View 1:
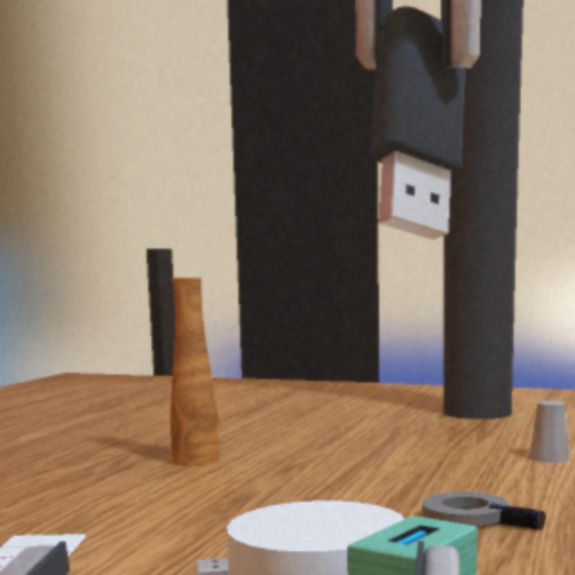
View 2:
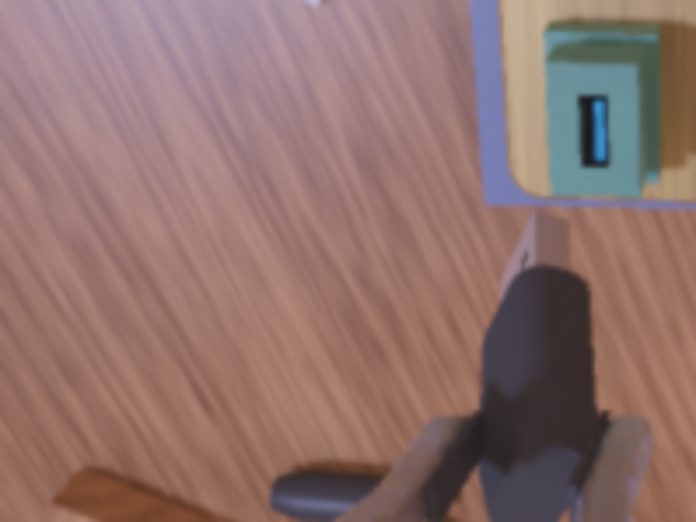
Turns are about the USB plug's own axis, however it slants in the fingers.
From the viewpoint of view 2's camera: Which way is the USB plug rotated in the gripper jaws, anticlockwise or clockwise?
Clockwise
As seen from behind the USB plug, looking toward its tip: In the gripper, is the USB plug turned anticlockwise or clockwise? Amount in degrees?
Clockwise, 29 degrees
